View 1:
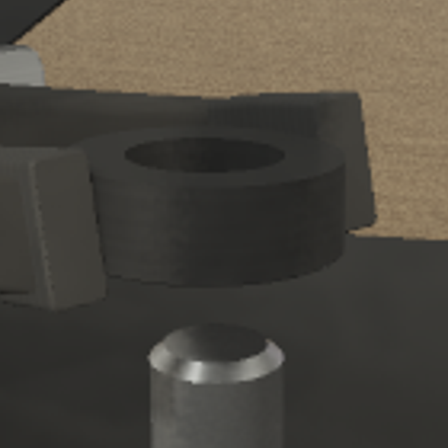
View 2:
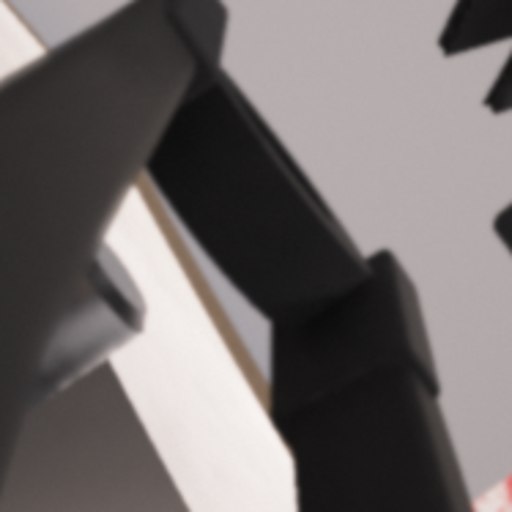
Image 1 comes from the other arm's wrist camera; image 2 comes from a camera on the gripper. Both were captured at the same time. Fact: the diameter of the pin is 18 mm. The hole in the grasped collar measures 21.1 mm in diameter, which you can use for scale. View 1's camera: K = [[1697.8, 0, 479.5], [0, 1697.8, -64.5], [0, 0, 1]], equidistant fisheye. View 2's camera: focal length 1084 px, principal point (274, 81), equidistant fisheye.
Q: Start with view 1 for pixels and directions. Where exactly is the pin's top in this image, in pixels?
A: (215, 342)
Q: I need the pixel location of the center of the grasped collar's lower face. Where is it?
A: (205, 247)
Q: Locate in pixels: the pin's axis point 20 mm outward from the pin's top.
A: (214, 200)
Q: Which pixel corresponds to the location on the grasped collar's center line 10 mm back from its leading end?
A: (204, 173)
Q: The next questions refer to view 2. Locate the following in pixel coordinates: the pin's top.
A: (115, 267)
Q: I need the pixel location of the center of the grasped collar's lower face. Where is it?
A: (204, 214)
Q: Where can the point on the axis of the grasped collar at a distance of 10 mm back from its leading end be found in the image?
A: (267, 167)
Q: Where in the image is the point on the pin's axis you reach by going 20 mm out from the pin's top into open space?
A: (242, 178)
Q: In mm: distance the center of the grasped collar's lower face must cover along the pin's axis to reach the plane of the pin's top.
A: 13.4 mm
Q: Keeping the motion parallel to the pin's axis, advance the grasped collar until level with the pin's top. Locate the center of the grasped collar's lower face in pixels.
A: (119, 275)
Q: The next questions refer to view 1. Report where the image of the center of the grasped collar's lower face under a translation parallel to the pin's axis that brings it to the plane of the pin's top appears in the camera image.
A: (206, 341)
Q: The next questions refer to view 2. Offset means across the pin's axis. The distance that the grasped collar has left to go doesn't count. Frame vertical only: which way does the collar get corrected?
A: Toward the top
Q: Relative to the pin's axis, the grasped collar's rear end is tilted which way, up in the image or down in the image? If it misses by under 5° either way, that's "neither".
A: neither
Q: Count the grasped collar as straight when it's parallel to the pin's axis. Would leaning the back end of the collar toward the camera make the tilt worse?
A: Yes
